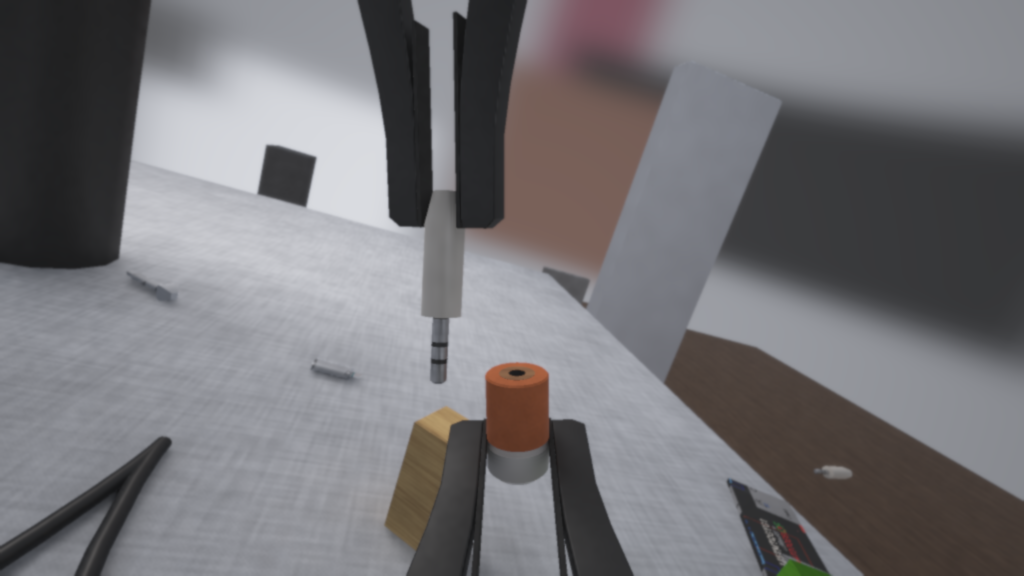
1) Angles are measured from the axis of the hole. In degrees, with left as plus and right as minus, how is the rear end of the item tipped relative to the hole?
-4°
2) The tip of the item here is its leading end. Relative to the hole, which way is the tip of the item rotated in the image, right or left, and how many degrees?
Left, 4 degrees
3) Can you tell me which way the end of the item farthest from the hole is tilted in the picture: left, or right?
Right
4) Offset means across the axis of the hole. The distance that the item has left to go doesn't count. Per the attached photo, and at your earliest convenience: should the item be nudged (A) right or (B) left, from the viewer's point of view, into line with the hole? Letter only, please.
A
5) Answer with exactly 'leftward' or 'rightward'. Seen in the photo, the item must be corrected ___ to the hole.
rightward
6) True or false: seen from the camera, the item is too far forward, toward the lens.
True
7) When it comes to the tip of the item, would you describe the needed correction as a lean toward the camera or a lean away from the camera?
Away
